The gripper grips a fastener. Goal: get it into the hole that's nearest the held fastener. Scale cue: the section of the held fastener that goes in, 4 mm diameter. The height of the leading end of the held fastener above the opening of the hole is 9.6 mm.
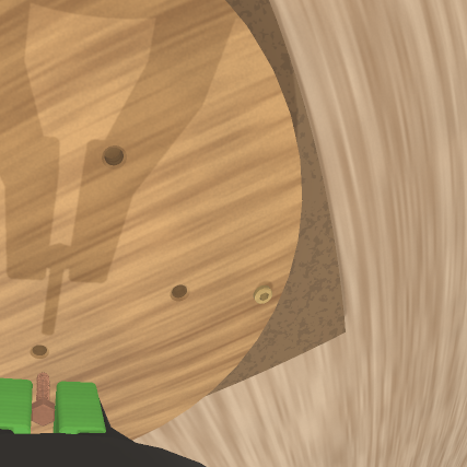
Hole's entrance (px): [39, 351]
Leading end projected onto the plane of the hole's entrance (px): [43, 356]
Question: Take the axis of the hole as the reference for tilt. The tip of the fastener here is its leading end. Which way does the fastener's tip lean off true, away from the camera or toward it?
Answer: Away
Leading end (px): [43, 377]
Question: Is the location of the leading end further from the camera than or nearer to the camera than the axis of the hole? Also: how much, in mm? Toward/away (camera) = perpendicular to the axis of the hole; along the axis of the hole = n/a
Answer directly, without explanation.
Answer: Further, 2 mm
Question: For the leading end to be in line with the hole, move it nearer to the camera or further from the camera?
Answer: Nearer
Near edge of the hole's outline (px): [39, 346]
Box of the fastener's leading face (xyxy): [36, 372, 49, 383]
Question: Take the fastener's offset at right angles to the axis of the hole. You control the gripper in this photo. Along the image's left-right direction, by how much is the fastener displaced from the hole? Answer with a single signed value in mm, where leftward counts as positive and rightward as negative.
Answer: -1 mm
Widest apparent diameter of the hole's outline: 15 px
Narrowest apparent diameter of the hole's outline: 11 px
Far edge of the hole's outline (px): [39, 357]
